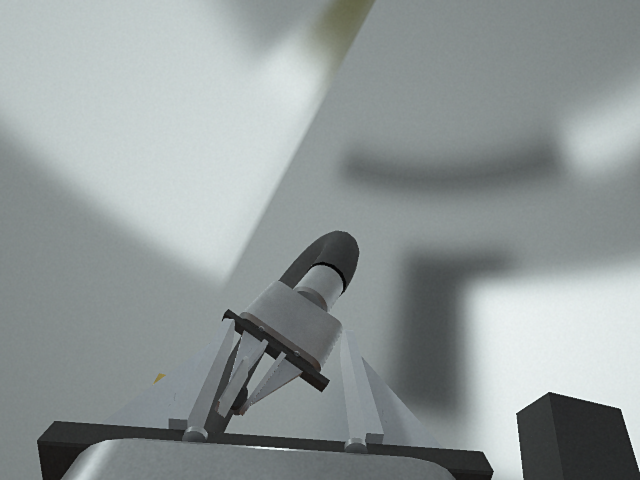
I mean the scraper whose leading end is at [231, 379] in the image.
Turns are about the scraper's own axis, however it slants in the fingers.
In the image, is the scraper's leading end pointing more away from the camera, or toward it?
toward
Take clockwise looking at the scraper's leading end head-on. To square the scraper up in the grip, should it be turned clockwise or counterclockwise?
clockwise
